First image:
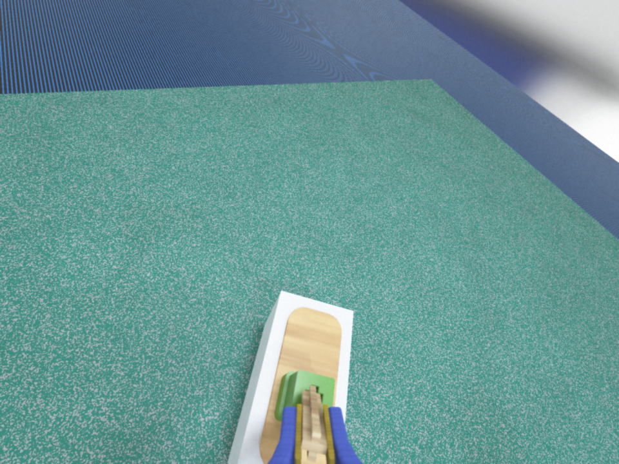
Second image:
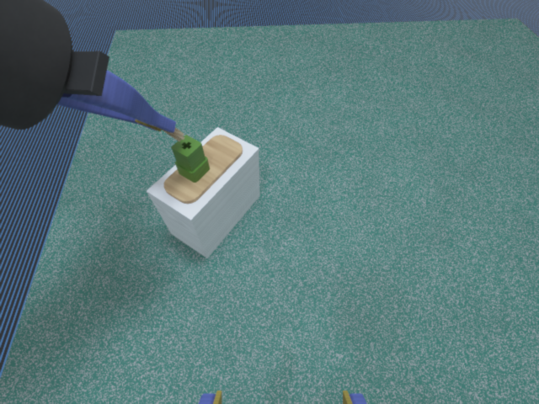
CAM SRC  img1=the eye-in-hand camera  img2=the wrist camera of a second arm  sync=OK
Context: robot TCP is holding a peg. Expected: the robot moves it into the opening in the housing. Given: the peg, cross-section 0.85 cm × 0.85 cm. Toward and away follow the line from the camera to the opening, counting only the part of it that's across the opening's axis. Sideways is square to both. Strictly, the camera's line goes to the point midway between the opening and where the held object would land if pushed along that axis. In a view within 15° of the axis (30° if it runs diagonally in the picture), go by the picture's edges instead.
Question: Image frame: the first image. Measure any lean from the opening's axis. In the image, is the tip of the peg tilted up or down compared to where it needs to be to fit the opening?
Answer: up
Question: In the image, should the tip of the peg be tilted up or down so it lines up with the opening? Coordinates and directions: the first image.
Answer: down
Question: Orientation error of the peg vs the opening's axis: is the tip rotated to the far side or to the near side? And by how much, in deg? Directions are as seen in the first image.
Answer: Far side, 19°
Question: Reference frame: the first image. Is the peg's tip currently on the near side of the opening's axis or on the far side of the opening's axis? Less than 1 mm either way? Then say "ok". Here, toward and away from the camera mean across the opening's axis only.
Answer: Near side
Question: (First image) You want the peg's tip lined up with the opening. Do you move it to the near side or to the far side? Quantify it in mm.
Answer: Far side, 4 mm
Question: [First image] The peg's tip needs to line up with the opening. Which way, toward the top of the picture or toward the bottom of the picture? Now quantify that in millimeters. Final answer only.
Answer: Down, 1 mm
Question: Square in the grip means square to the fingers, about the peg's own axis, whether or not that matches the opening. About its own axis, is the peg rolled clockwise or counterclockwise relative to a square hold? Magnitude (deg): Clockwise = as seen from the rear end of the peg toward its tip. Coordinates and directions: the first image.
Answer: Clockwise, 13°
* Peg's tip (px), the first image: (311, 394)
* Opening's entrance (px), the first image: (313, 396)
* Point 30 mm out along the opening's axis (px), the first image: (333, 392)
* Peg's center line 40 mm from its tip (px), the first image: (313, 443)
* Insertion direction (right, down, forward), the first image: [-0.25, 0.55, 0.80]
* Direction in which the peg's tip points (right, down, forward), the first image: [0.00, 0.18, 0.98]
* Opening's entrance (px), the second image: (186, 145)
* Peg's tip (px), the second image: (180, 137)
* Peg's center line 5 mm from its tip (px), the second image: (177, 134)
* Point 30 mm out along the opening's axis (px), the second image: (178, 120)
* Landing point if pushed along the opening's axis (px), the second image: (183, 144)
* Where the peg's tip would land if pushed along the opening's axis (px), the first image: (306, 396)
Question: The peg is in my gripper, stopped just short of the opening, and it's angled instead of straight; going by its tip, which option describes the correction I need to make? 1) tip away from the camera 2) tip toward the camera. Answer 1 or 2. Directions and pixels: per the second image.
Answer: 2
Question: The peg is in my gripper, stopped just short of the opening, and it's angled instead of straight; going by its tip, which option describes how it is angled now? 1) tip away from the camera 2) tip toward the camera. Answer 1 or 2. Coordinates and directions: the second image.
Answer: 1
